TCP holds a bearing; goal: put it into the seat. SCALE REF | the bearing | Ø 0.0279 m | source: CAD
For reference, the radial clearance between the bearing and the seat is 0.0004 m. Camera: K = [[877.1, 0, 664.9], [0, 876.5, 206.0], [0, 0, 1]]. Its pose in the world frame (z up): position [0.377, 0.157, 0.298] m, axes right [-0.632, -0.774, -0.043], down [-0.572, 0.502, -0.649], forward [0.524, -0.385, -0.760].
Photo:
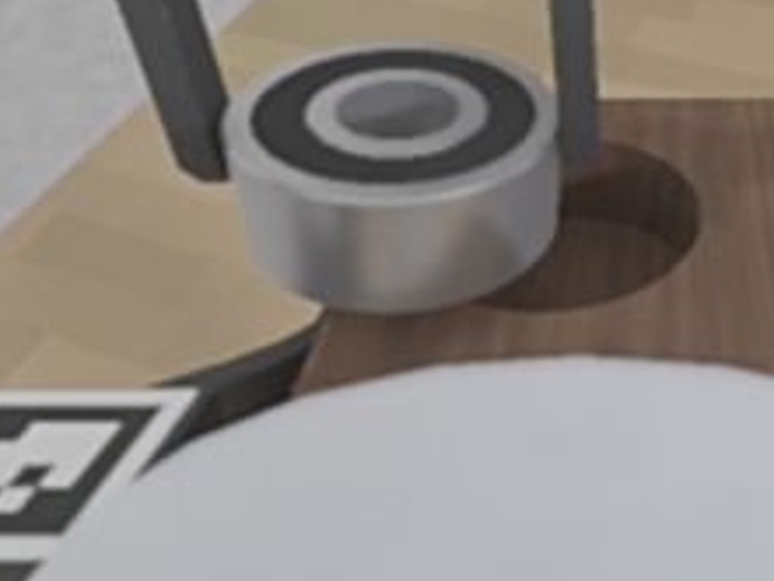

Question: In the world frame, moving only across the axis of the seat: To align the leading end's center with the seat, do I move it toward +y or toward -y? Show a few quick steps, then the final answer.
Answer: Move to the right ≈ 13.8 mm, along [-0.42, -0.90, -0.10]
Move further from the camera ≈ -0.5 mm, along [0.89, -0.39, -0.22]
y: 13.8 × -0.9 + -0.5 × -0.39 = -12.2 mm
So: -y
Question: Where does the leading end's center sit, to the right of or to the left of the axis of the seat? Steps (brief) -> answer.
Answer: Leading end at (407, 211), seat at (556, 213)
Gap along the axis ≈ 2.4 mm
Pushed straight in, it lands at (411, 231)
Its miss has a component of 145.5 px to the left
Scale that way ≈ 10.57 px/mm
Offset = 145.5 / 10.57 = 13.8 mm
So: left
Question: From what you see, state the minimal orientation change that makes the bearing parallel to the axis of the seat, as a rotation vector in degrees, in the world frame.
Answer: [-5, 3, 1]
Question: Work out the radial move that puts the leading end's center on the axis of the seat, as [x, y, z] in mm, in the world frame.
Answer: [-6.2, -12.2, -1.3]
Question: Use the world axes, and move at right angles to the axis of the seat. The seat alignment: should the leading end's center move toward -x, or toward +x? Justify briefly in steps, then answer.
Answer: Move to the right ≈ 13.8 mm, along [-0.42, -0.90, -0.10]
Move further from the camera ≈ -0.5 mm, along [0.89, -0.39, -0.22]
x: 13.8 × -0.42 + -0.5 × 0.89 = -6.2 mm
So: -x
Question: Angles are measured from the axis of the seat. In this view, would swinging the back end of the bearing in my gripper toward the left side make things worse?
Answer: No
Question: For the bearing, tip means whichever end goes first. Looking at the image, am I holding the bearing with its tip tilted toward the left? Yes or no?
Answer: Yes
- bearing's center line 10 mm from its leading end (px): (399, 118)
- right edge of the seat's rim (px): (696, 192)
